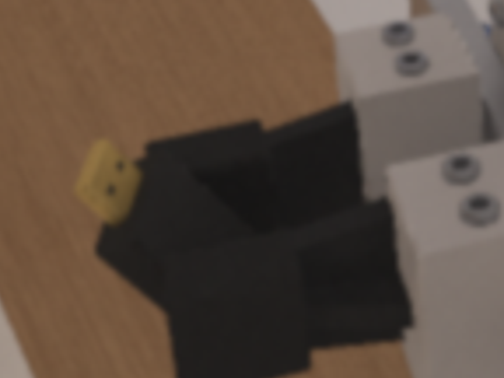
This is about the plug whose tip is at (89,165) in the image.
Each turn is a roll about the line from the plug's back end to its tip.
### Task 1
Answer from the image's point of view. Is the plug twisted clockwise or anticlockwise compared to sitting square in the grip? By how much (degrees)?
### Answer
26 deg clockwise
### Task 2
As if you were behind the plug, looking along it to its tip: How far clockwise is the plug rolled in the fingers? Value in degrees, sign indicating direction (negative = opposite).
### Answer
-26
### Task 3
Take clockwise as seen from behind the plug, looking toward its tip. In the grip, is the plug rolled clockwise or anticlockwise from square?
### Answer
Anticlockwise
